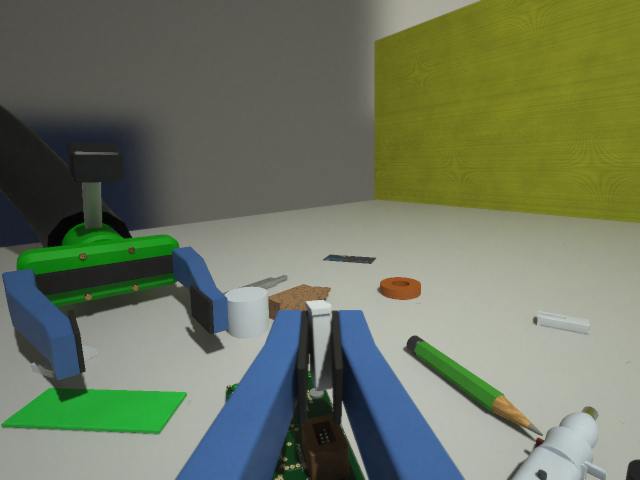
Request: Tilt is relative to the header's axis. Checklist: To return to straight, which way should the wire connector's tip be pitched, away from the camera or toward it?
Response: The tip should be pitched 8° away from the camera.
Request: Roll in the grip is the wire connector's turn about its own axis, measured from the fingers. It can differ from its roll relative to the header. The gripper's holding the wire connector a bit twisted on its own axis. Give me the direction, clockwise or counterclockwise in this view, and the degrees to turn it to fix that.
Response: Clockwise, 12°
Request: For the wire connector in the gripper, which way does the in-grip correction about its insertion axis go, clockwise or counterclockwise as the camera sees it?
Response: clockwise
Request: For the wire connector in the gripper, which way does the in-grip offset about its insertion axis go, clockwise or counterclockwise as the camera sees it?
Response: counterclockwise
